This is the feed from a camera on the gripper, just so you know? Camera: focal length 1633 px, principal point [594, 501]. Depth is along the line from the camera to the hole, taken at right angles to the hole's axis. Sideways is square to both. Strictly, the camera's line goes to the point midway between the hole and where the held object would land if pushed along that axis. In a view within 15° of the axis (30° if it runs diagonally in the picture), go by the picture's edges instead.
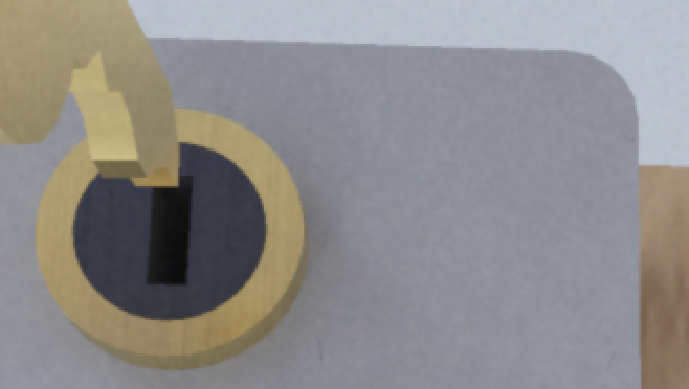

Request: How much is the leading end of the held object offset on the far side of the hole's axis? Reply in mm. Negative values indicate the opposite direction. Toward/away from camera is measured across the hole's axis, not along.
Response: -3.5

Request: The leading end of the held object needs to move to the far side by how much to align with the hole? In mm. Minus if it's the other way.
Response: 3.5

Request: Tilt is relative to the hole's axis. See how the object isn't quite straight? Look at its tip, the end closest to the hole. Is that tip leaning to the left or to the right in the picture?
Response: Right

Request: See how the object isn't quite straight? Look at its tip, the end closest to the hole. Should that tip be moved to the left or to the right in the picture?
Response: Left
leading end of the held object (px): [157, 168]
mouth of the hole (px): [170, 230]
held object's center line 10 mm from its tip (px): [116, 97]
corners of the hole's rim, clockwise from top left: [153, 175], [193, 176], [187, 285], [146, 284]
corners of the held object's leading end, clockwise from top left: [138, 150], [179, 150], [177, 186], [135, 186]
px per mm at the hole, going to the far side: 12.3
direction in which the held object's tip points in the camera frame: [-0.02, 0.23, 0.97]
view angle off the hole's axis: 24°
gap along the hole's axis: 17.3 mm
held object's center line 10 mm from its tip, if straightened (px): [125, 98]
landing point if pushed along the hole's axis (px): [201, 263]
